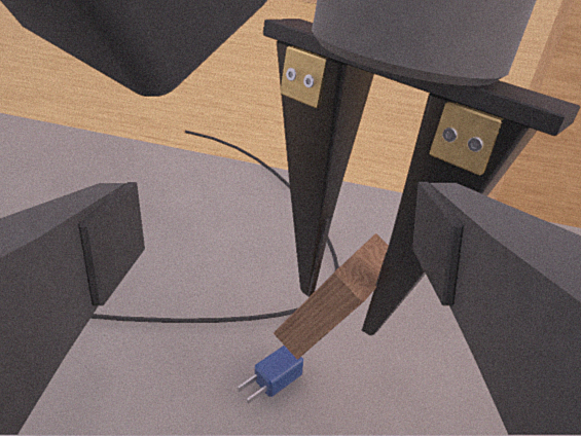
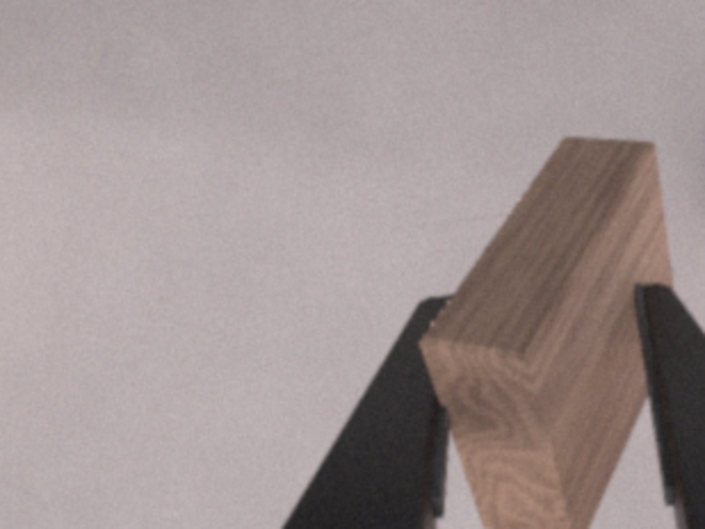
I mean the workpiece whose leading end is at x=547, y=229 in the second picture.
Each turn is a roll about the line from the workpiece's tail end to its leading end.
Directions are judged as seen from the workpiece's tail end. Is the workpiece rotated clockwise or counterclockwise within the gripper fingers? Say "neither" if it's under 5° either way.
Counterclockwise

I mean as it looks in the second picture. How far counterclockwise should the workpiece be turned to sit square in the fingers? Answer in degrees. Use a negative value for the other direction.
25

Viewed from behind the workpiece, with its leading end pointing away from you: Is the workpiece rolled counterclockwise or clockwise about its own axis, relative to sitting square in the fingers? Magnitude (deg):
Counterclockwise, 25°
